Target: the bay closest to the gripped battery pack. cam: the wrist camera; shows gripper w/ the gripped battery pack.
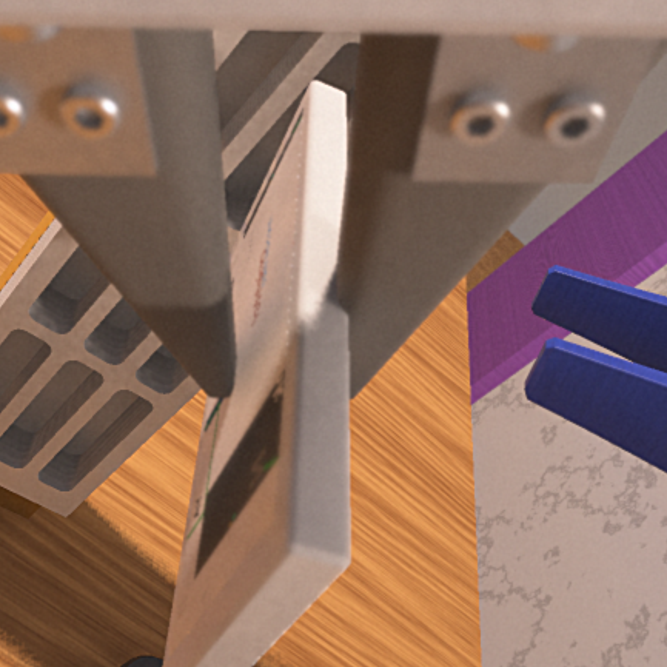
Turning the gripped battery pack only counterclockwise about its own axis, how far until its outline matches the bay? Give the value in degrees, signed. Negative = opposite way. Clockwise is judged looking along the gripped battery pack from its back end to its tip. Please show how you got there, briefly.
Across its tip, its midline runs from [269, 176] to [295, 186]
Matched to the bay, that would run from [271, 173] to [293, 189]
So it's rolled about 17° counterclockwise
=> -17
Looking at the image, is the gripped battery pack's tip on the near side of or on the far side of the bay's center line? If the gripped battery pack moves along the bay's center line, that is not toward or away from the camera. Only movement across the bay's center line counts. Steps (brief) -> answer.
Tip at [282, 181], bay at [291, 144]
Gap along the axis ≈ 12.4 mm
Pushed straight in, it lands at [284, 152]
Its miss has a component of 9.2 px to the far side
Scale that way ≈ 4.5 px/mm
Offset = 9.2 / 4.5 = 2.0 mm
=> far side
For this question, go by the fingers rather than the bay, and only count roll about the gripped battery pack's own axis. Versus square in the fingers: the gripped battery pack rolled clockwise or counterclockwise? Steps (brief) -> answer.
Across its tip, its midline runs from [269, 176] to [295, 186]
Square in the fingers, that would run from [268, 180] to [296, 181]
So it's rolled about 22° clockwise
=> clockwise
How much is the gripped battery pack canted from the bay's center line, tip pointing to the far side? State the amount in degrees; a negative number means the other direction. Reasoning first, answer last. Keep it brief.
Tip at [282, 181]
50 mm back along its center line: [265, 366]
If it were straight, that would be at [272, 343]
The difference has a component of 25.1 px to the far side
At about 5.16 px/mm, that's 25.1 / 5.16 = 4.9 mm
Its back end leans asin(4.9 / 50) = 6° that way, so its tip points to the near side
=> -6
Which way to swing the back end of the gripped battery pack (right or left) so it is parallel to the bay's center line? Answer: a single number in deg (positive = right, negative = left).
1
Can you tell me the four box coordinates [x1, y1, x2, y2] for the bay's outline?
[207, 42, 387, 230]
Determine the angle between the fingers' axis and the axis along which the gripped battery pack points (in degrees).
78 degrees
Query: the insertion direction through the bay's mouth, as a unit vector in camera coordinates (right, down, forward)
[0.02, -0.63, 0.78]
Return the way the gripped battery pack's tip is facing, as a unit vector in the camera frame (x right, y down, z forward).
[0.05, -0.70, 0.71]
